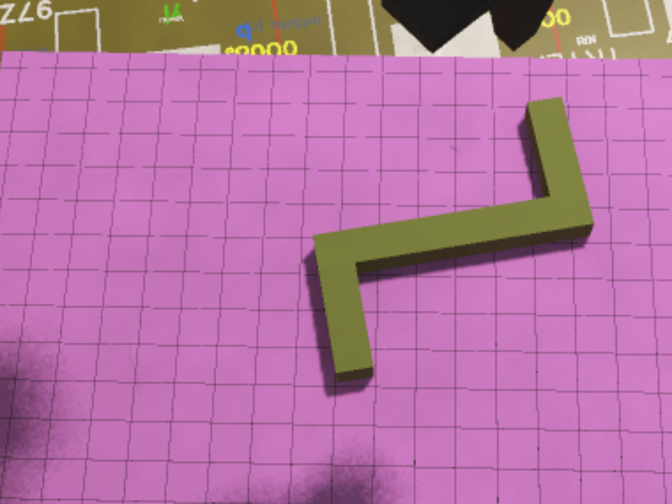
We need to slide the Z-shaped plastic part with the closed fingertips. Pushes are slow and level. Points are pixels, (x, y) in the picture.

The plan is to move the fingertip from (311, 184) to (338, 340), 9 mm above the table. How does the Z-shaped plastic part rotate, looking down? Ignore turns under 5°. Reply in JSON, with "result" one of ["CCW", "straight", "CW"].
{"result": "CCW"}
